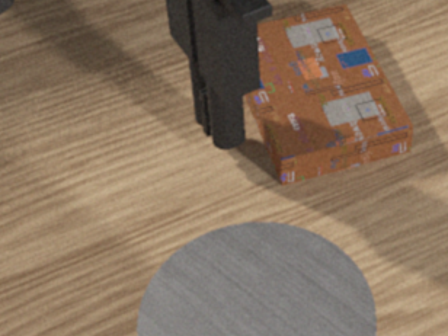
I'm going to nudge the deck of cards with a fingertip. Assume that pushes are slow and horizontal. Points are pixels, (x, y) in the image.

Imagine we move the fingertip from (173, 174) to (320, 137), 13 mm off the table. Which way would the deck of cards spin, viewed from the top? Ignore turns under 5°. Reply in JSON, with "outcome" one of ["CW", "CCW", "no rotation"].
{"outcome": "CCW"}
